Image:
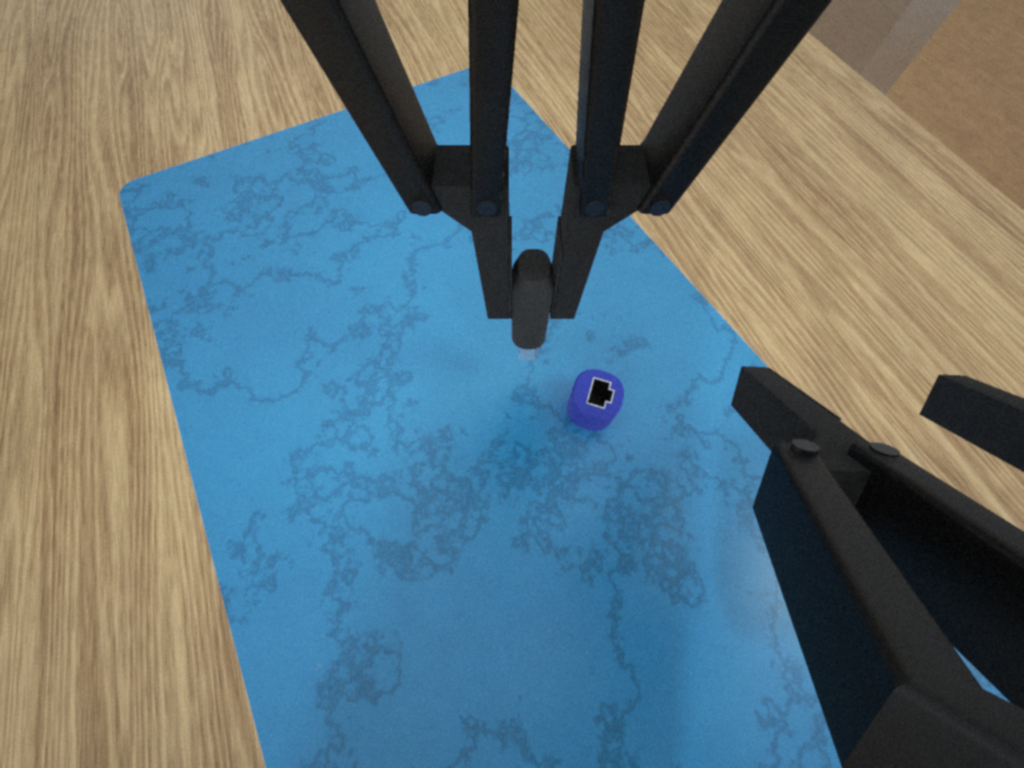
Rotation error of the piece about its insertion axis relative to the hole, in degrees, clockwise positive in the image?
-18
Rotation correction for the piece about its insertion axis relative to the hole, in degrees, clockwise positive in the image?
+18
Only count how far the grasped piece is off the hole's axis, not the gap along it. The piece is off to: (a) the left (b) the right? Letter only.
a
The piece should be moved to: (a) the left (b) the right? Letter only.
b
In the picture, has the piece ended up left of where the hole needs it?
Yes
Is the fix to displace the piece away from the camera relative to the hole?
No
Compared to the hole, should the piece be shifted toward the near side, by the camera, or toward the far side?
Toward the near side, 6.3 mm.
